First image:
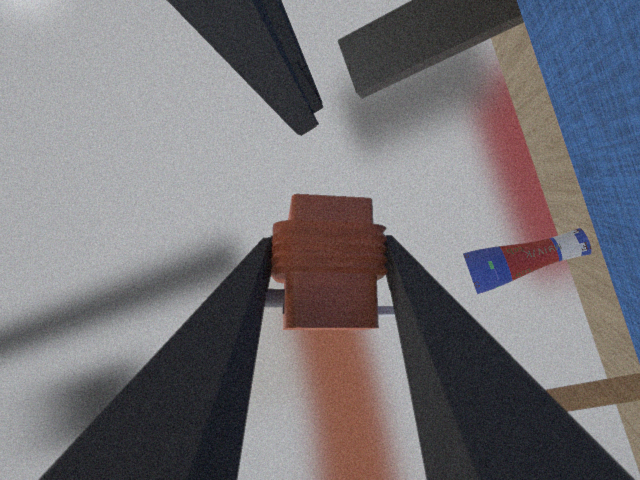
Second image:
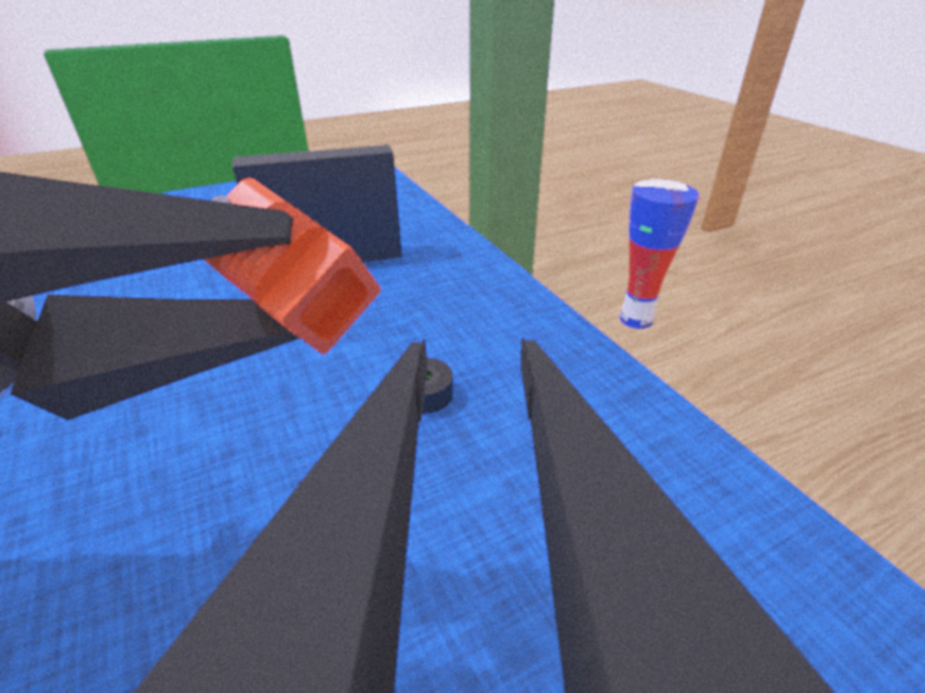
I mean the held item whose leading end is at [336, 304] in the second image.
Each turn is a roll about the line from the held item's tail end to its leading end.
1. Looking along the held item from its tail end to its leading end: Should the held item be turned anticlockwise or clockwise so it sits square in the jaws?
anticlockwise

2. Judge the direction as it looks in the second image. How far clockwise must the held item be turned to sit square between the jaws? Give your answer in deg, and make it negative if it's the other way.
9

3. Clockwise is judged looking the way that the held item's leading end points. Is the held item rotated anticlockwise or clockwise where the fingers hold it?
clockwise
